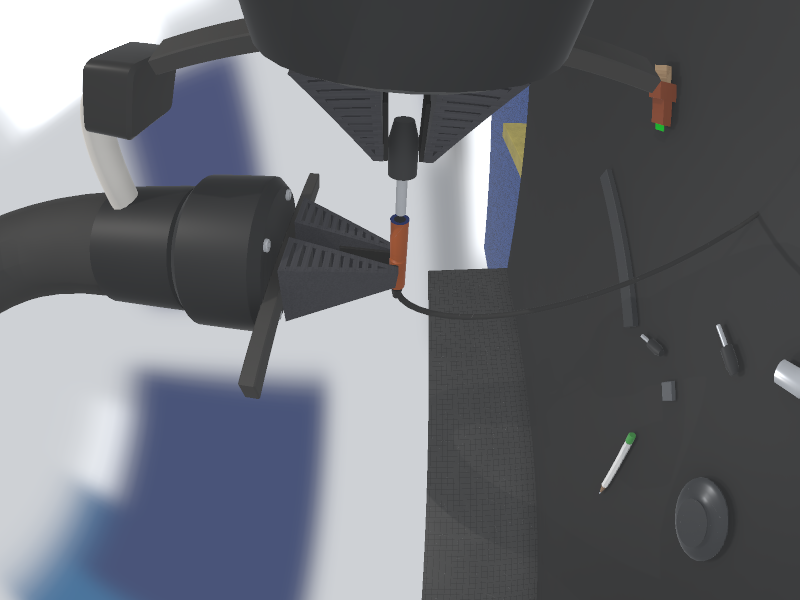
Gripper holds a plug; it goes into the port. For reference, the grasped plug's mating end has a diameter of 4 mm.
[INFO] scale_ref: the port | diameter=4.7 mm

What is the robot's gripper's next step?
It's lined up and straight, so slide it straight in.

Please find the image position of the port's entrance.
(399, 219)

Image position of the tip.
(400, 214)

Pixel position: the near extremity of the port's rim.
(399, 222)

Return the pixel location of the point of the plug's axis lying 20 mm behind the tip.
(402, 168)

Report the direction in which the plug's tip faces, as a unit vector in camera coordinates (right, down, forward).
[-0.01, 0.65, 0.76]

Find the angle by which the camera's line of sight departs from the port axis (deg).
54°

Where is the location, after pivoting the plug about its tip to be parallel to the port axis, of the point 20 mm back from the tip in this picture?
(402, 168)

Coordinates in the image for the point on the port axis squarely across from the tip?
(400, 214)

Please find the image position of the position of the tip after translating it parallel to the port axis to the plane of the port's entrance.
(400, 219)
